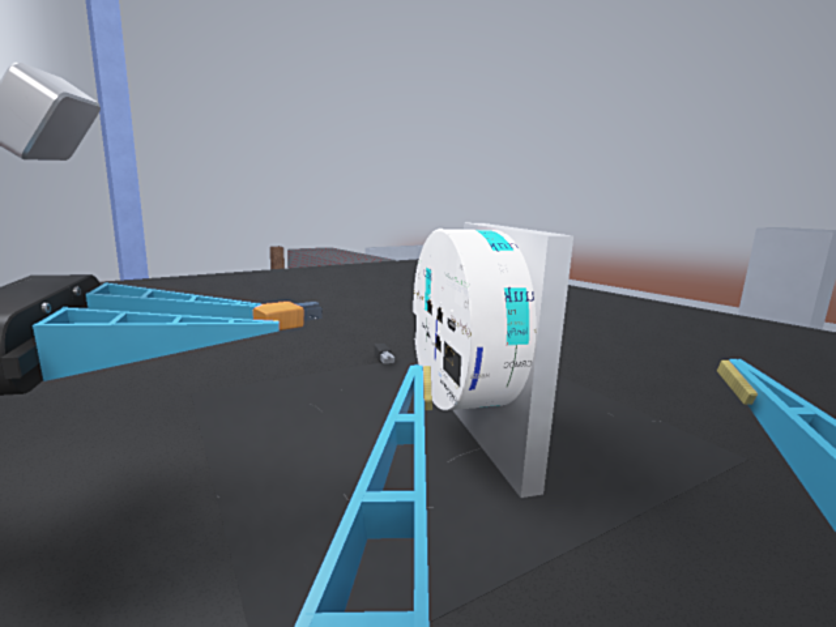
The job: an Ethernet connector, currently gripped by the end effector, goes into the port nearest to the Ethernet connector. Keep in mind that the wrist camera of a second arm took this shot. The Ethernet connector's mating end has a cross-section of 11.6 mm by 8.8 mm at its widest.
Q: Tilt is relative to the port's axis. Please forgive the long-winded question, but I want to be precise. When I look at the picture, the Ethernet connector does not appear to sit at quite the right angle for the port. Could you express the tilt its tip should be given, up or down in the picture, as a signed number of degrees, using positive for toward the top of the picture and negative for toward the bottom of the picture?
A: -6°
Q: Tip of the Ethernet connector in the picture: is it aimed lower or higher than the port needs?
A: higher
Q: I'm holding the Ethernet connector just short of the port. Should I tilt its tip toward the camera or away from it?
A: Toward the camera.
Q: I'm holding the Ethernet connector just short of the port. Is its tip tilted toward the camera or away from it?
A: Away from the camera.
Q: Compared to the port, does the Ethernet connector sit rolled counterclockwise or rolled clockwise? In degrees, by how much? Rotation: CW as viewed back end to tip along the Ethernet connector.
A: Hard to tell from this view: probably between 11° clockwise and 22° counterclockwise. A closer look or another angle would help.
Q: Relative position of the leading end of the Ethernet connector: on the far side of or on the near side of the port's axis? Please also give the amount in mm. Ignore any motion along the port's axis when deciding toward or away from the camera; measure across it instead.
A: Unclear from this view: somewhere between 5.0 mm to the near side and 7.0 mm to the far side. I'd look again from closer, or from another side.
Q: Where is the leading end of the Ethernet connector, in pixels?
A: (317,310)
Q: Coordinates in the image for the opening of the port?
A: (439,316)
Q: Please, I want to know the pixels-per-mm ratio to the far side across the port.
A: 0.5
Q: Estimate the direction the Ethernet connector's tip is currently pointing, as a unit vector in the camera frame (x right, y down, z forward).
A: [0.69, -0.12, 0.71]
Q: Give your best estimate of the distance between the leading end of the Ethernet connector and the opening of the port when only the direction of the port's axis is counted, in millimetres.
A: 79.9 mm
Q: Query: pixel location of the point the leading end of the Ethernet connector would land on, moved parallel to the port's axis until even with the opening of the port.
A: (439,307)
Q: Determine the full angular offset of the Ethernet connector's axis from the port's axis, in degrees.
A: 31°
